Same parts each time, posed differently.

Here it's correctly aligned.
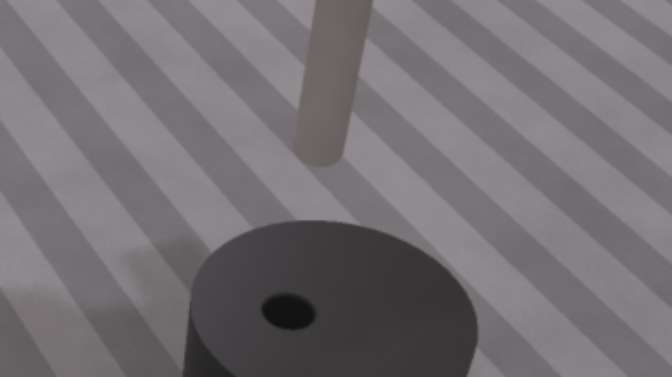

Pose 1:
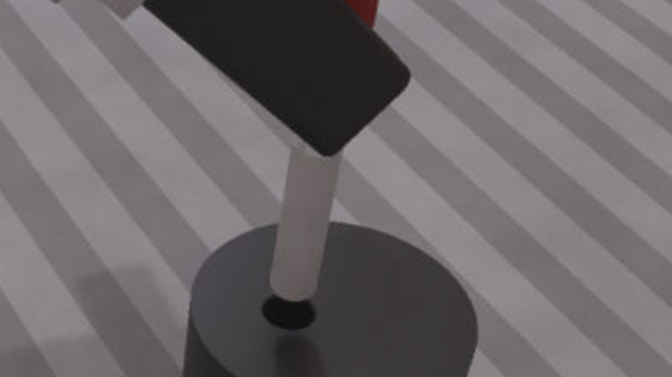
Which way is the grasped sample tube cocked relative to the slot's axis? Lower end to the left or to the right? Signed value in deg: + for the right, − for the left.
0

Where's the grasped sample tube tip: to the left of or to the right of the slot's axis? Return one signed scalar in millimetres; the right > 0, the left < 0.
0
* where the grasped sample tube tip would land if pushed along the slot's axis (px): (288, 311)

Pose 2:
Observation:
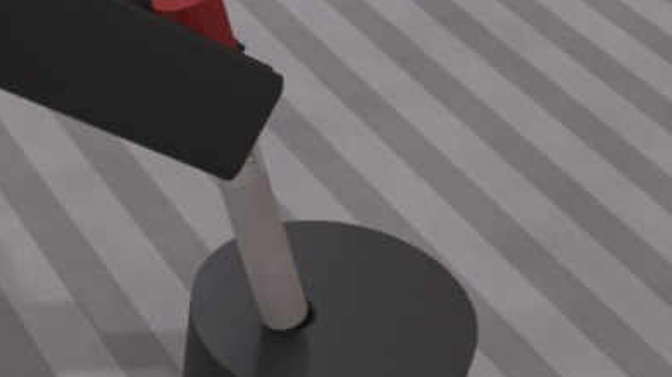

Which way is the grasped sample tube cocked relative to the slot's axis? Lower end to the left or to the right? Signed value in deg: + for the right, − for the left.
22

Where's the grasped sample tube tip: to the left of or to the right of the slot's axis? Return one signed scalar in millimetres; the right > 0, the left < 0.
0
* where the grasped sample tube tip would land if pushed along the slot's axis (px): (284, 322)
